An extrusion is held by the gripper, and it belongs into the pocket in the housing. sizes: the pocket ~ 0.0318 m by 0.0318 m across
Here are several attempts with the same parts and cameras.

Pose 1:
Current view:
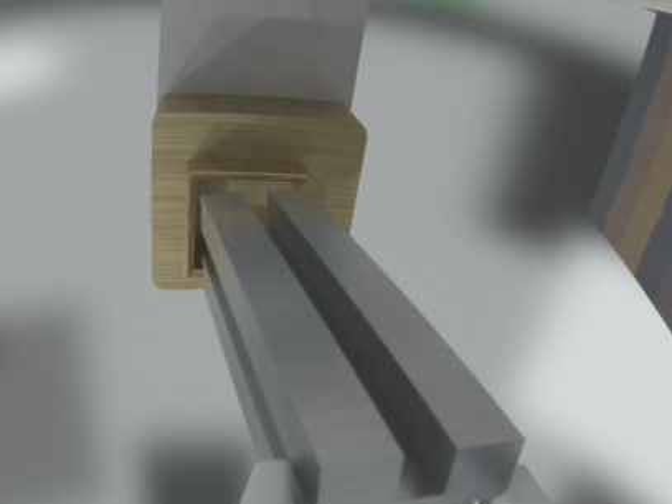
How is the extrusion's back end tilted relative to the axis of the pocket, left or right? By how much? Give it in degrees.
Right, 8 degrees
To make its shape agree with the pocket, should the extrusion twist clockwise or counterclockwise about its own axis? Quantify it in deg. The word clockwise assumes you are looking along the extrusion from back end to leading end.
Clockwise, 3 degrees
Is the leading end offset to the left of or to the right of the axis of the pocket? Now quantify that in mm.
Right, 2 mm
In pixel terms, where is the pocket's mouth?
(246, 229)

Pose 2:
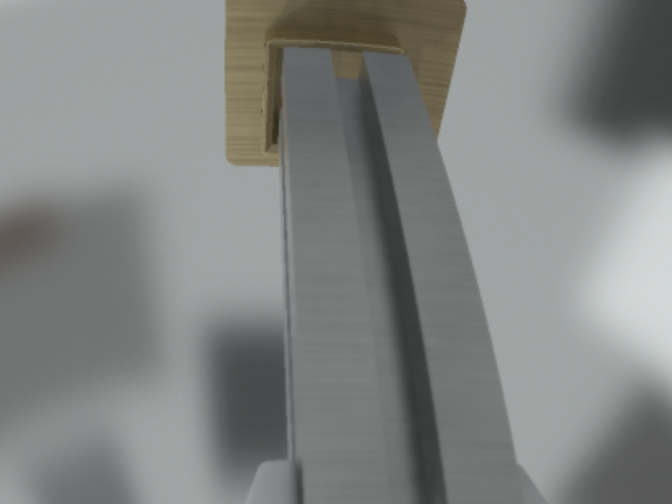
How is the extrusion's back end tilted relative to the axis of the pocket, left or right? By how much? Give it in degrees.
Left, 2 degrees
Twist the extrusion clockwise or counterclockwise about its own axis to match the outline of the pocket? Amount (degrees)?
0 degrees
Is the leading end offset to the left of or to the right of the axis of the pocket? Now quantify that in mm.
Right, 3 mm
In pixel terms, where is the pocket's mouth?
(331, 102)

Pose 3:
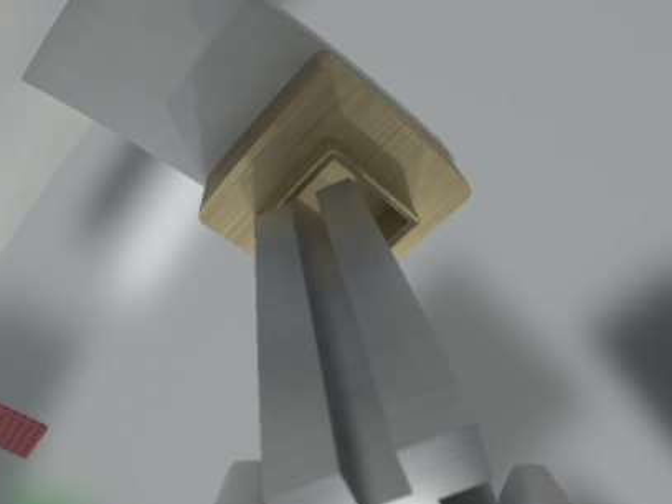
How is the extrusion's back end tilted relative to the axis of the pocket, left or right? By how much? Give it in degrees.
Right, 3 degrees
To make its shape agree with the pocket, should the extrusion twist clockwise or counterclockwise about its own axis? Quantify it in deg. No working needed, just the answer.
Counterclockwise, 26 degrees
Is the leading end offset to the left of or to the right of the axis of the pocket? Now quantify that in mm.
Left, 5 mm
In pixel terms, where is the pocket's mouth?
(338, 227)

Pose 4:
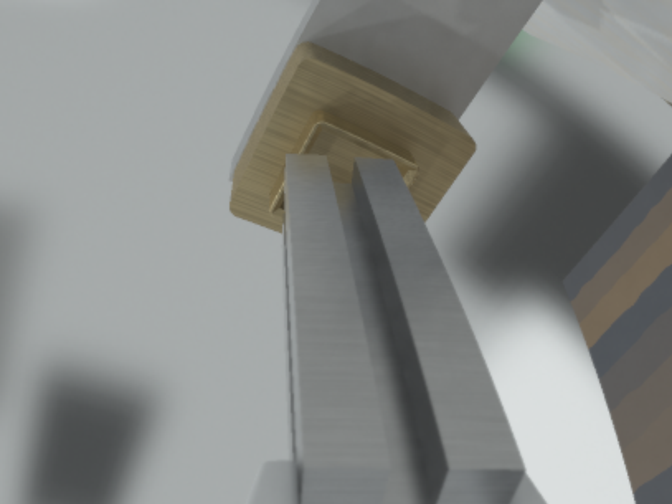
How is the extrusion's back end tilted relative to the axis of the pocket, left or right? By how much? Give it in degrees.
Right, 1 degree
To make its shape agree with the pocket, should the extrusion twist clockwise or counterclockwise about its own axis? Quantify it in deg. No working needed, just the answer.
Clockwise, 23 degrees
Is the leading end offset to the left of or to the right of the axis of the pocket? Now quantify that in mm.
Left, 3 mm
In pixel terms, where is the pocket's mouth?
(343, 190)

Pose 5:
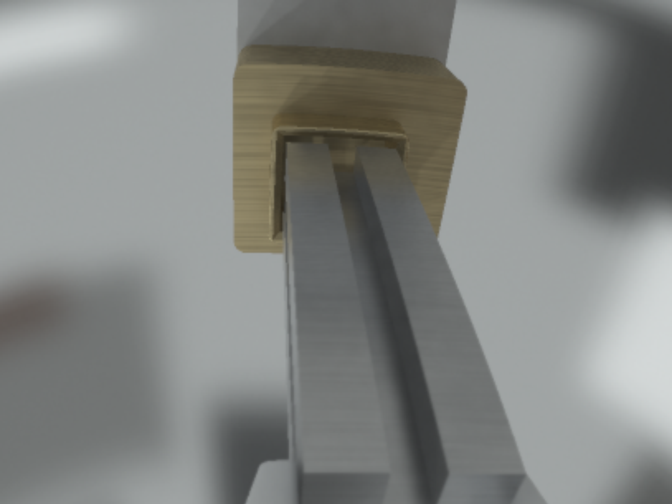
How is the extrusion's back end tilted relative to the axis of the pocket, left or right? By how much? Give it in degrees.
0 degrees
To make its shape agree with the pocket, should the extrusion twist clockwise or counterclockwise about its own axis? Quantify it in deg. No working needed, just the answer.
0 degrees
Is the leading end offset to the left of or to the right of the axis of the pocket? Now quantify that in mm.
0 mm
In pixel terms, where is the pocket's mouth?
(336, 190)

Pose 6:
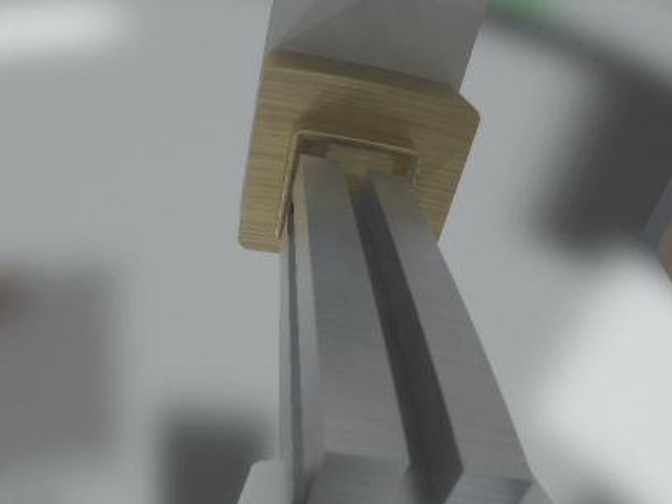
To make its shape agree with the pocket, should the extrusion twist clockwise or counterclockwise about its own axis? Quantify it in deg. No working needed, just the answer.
Counterclockwise, 2 degrees
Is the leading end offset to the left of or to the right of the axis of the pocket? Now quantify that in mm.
Left, 3 mm
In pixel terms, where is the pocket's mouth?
(347, 197)

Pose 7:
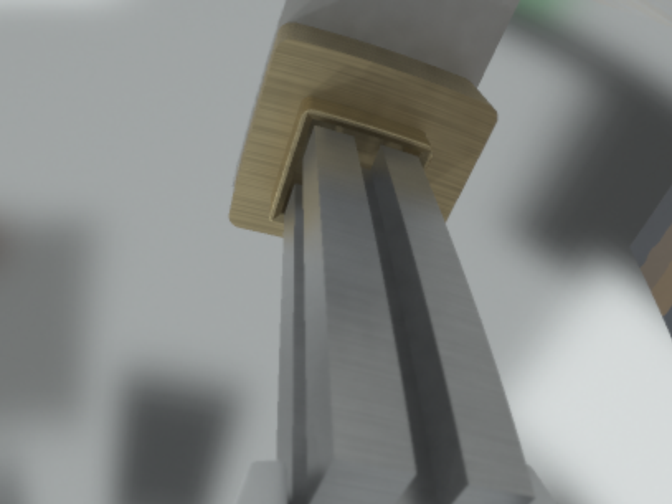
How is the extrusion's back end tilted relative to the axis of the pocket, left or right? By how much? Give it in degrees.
0 degrees
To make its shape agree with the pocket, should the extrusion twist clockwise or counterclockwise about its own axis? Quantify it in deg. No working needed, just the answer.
0 degrees
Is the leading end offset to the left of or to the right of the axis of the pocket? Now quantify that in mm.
0 mm
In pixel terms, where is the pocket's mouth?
(349, 184)

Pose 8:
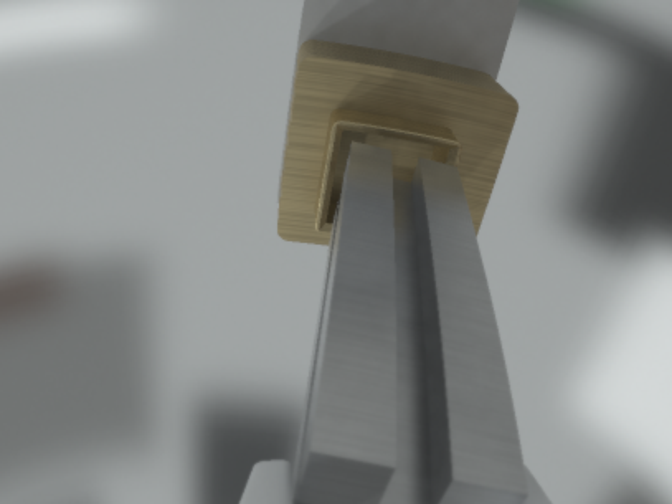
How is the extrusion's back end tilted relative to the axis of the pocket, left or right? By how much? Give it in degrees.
Left, 6 degrees
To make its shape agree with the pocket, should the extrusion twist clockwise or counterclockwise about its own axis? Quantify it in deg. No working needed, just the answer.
Counterclockwise, 2 degrees
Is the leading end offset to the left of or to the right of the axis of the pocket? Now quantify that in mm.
Right, 1 mm
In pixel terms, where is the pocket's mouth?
(387, 188)
